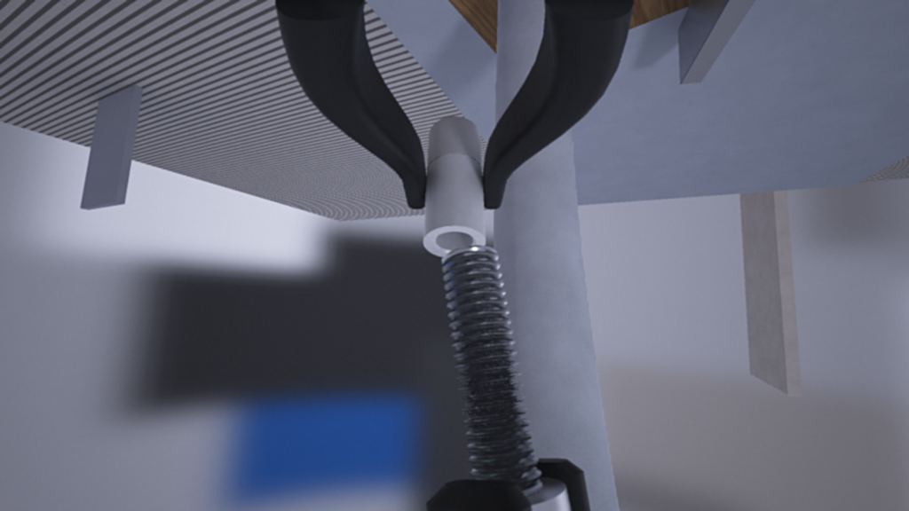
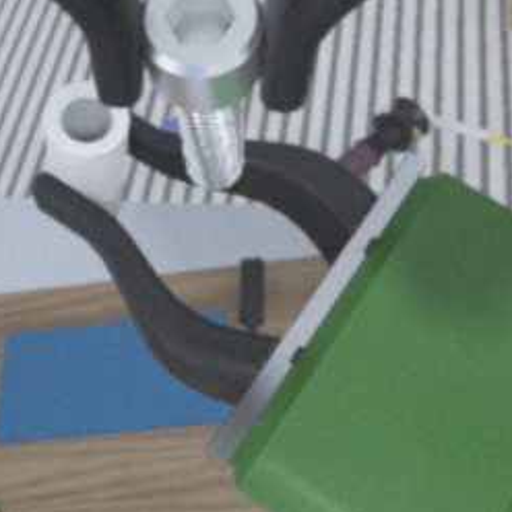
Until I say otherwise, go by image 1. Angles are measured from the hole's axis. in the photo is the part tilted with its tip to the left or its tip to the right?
left

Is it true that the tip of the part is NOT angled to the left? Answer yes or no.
no

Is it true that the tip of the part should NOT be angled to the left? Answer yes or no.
yes

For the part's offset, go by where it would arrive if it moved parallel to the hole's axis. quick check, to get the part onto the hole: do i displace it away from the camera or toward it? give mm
away from the camera, 35.8 mm

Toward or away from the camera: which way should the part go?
Away from the camera

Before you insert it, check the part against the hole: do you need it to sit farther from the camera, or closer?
Farther

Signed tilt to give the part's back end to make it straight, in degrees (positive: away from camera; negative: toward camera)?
-7°

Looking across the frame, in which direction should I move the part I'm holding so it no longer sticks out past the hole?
To the left.
